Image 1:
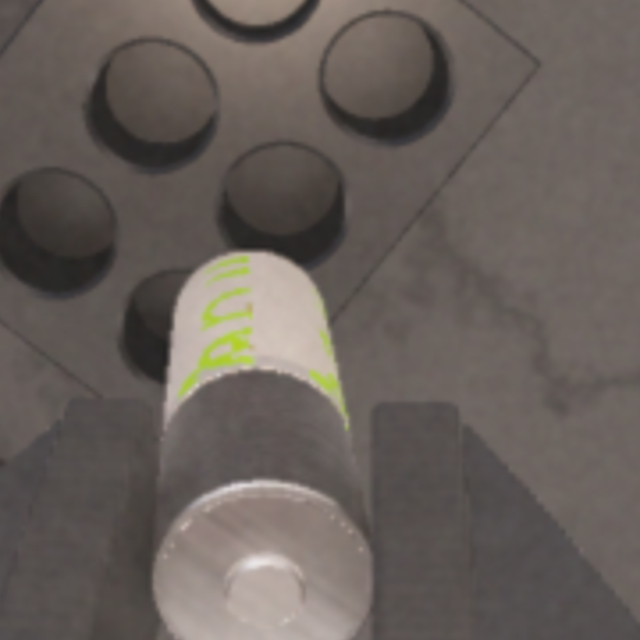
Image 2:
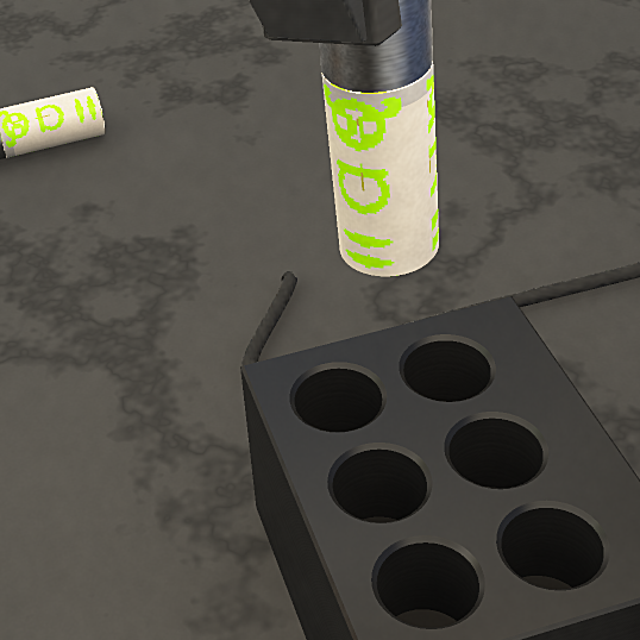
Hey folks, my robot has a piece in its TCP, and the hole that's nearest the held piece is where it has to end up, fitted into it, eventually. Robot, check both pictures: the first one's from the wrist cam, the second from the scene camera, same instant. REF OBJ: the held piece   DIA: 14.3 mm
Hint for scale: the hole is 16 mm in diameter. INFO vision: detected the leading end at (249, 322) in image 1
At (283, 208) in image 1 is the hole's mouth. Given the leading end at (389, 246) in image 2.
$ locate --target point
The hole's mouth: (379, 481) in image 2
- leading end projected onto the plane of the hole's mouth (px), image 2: (388, 465)
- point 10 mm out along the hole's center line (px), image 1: (284, 226)
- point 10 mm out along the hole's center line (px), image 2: (379, 442)
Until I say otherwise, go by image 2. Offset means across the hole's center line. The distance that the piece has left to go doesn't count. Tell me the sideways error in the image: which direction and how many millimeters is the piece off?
Right, 1.5 mm
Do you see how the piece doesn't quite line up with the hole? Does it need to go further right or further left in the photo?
It needs to go further left.
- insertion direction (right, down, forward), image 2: [0.08, 0.73, 0.68]
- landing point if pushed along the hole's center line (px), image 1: (253, 213)
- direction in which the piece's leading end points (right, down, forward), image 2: [0.13, 0.73, 0.67]
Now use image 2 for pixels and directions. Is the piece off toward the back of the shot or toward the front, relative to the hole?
Toward the back
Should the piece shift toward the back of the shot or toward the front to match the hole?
Toward the front
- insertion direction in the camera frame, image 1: [-0.07, -0.10, 0.99]
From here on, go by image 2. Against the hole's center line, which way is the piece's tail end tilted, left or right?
left
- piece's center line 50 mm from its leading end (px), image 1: (264, 585)
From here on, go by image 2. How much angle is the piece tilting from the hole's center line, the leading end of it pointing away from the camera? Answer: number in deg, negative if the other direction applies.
0
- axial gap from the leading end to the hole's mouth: 48.7 mm
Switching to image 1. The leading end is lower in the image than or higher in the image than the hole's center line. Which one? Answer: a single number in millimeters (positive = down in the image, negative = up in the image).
0.5
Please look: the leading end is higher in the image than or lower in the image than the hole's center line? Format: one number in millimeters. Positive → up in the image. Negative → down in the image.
-0.5
